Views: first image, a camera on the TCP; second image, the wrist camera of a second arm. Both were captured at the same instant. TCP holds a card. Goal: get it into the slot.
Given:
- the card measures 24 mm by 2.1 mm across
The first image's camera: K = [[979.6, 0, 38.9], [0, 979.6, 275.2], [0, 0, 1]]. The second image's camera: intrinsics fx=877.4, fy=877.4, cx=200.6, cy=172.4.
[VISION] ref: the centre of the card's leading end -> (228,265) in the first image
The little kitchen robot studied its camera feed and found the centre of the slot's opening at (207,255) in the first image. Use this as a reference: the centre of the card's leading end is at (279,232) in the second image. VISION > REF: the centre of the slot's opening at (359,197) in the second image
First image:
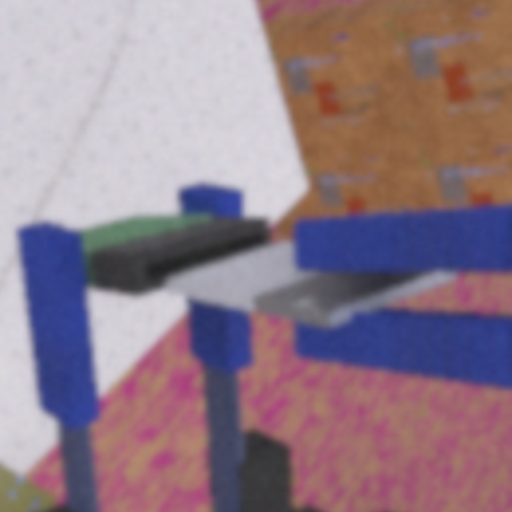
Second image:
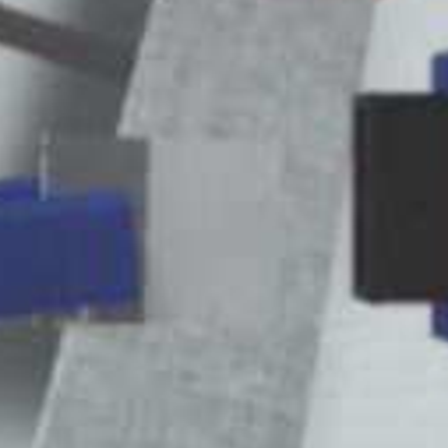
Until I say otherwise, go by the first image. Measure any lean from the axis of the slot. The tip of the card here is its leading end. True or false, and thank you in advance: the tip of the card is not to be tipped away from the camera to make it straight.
False
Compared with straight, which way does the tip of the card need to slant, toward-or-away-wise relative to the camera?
Away from the camera
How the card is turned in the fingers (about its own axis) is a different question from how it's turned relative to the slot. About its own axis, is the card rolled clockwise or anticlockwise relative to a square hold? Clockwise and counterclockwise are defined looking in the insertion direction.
Anticlockwise
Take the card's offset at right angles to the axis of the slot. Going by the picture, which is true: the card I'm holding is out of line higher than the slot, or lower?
lower
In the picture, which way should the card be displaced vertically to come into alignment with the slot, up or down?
Up
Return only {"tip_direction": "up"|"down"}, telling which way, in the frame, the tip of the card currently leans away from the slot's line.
{"tip_direction": "up"}
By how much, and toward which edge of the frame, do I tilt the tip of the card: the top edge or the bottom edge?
3° toward the bottom edge
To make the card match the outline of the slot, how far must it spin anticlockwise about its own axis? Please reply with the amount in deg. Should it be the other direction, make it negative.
-1
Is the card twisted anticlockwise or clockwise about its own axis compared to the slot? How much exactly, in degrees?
Anticlockwise, 1°
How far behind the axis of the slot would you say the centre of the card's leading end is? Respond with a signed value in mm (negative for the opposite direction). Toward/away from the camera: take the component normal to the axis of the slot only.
-4
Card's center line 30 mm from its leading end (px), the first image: (383,292)
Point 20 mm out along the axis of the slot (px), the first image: (289,262)
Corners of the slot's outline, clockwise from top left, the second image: (355,109), (363,107), (363,288), (355,285)
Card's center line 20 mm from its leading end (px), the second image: (135,230)
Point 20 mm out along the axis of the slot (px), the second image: (218,198)
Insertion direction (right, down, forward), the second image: [0.98, 0.00, 0.22]
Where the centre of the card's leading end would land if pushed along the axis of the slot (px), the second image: (359,231)
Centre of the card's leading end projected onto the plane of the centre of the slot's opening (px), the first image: (184,261)
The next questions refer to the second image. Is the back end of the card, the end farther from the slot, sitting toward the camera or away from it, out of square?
Toward the camera
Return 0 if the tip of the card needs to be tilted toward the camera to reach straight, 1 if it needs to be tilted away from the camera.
0
